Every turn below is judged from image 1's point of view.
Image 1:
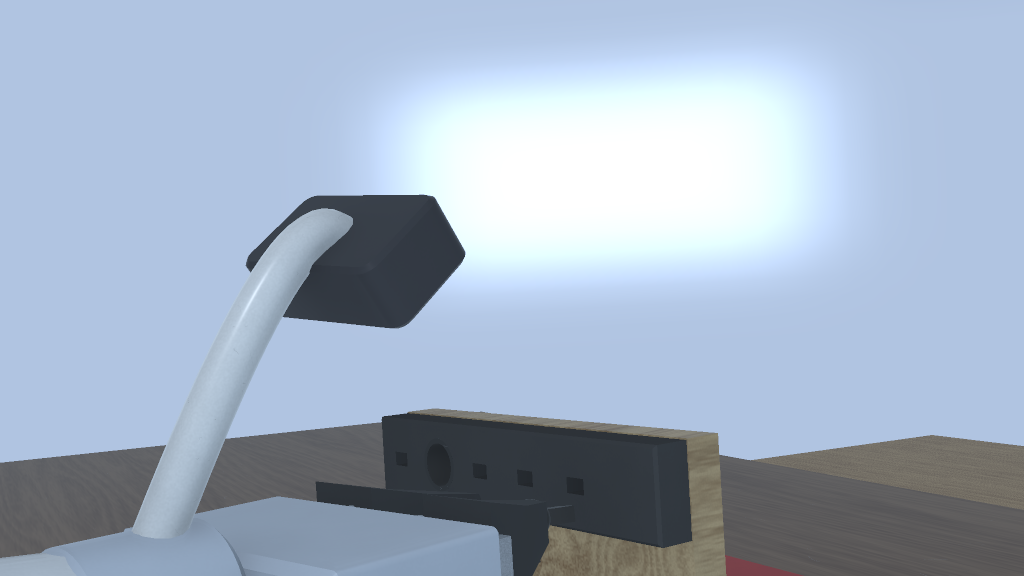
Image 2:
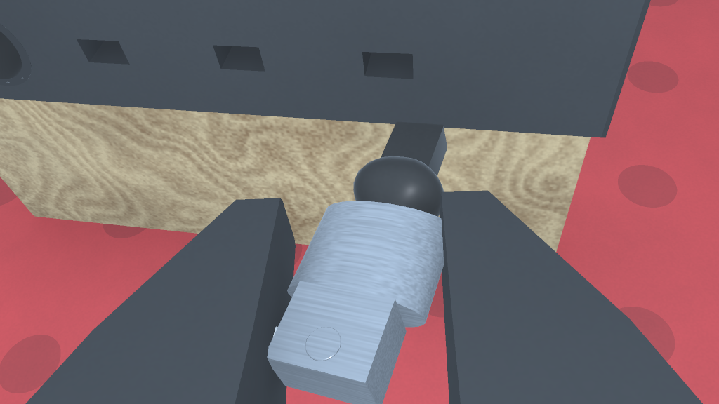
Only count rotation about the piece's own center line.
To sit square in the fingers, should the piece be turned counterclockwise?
no
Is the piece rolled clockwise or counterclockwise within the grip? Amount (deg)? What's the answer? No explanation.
counterclockwise, 8 degrees
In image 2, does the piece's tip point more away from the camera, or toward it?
away
